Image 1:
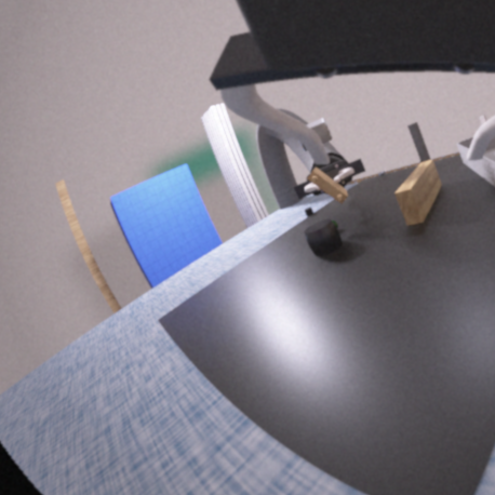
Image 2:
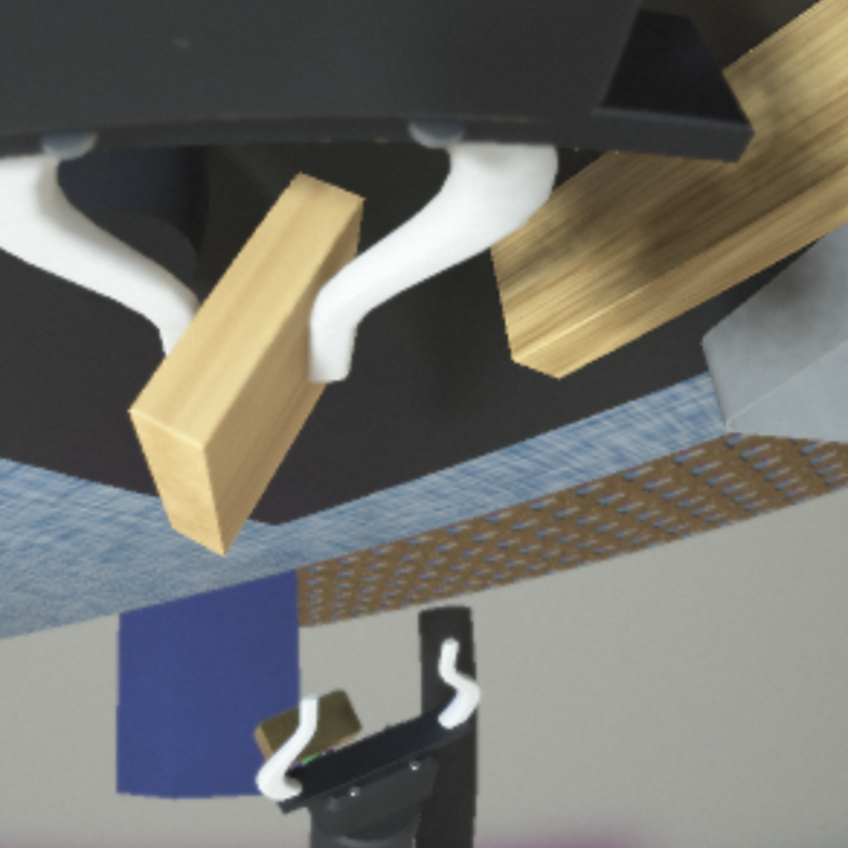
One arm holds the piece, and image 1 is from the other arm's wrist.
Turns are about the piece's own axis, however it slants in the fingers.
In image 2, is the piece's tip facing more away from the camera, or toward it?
Away

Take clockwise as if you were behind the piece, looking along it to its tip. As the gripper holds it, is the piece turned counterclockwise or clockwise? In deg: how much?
Clockwise, 30°

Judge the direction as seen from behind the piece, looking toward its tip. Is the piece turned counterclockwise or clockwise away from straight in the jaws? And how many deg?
Clockwise, 30°
